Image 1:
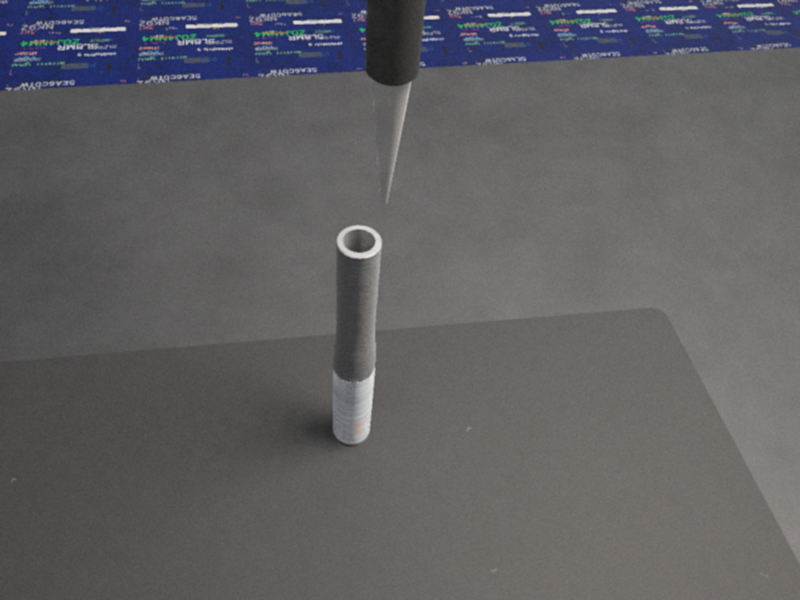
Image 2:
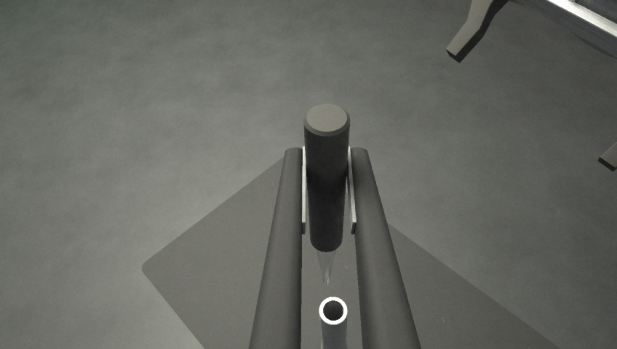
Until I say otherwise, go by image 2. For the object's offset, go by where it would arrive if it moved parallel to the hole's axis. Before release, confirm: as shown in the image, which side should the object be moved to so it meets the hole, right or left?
Right

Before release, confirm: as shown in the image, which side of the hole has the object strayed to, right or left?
Left

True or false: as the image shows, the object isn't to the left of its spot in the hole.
False

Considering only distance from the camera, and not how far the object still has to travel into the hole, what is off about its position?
It is too far from the camera
